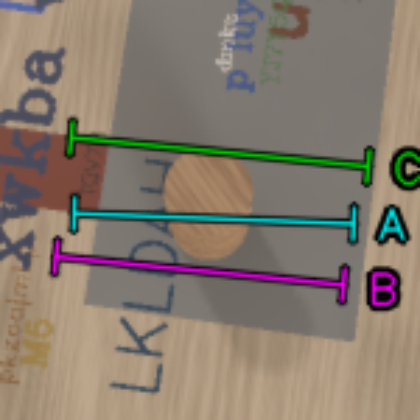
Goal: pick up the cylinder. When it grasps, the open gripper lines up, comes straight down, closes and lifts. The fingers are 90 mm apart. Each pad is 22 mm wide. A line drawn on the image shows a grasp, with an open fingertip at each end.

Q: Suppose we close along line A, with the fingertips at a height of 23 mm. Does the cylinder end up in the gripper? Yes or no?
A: Yes
